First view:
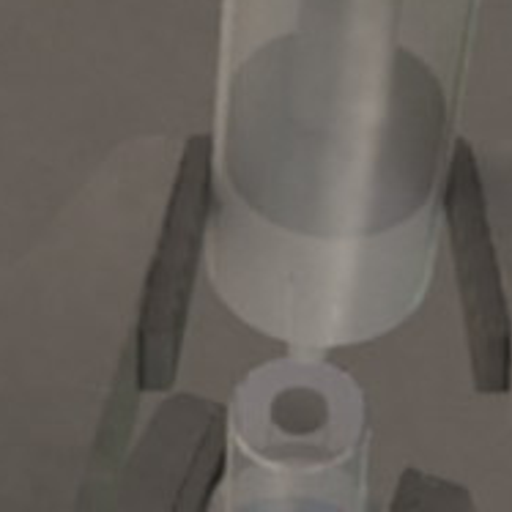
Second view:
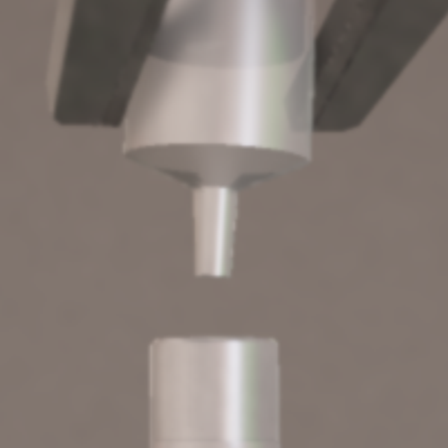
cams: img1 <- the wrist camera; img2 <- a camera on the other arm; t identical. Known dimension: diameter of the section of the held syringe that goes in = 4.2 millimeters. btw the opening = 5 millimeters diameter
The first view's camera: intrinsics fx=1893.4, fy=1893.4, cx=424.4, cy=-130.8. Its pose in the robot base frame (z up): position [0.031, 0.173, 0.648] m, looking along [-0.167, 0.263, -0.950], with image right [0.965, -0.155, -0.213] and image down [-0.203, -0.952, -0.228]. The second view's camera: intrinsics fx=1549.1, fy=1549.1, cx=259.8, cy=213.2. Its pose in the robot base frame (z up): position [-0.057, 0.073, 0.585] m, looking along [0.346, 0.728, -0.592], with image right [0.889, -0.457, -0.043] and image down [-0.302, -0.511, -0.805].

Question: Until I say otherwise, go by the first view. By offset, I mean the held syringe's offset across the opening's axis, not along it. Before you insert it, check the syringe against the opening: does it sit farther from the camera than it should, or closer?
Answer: Farther

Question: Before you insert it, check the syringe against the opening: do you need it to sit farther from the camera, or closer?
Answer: Closer

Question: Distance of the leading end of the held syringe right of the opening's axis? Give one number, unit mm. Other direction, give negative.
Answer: +0.4

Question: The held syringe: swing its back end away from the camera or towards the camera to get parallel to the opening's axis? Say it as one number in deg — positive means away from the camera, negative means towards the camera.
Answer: 0

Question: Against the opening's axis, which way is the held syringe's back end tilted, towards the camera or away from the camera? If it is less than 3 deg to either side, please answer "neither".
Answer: neither

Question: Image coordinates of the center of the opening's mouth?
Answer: (299, 410)

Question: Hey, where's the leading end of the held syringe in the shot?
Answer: (307, 348)

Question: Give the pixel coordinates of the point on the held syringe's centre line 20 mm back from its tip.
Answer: (329, 176)

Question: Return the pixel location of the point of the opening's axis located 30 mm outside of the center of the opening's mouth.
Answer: (314, 151)

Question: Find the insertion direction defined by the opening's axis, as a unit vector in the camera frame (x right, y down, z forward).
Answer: [-0.08, 0.80, 0.59]

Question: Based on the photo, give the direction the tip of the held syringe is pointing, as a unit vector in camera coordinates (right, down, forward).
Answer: [-0.12, 0.80, 0.59]

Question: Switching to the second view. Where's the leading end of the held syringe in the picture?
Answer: (212, 276)

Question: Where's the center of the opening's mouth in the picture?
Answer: (214, 339)

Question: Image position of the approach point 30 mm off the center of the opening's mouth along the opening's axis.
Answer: (213, 24)

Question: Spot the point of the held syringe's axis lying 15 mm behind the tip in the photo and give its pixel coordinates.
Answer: (218, 120)

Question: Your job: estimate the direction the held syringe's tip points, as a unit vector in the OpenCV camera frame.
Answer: [-0.03, 0.99, -0.13]

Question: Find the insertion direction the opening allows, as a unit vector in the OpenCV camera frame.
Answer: [0.01, 0.99, -0.12]

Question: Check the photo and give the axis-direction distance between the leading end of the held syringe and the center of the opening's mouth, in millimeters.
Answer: 6.0

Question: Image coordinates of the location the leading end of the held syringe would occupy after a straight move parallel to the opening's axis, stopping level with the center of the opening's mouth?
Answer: (213, 340)

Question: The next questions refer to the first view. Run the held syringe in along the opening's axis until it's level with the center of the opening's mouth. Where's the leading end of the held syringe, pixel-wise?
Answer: (305, 395)

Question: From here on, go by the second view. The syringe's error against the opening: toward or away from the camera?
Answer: Away

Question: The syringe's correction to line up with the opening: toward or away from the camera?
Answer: Toward
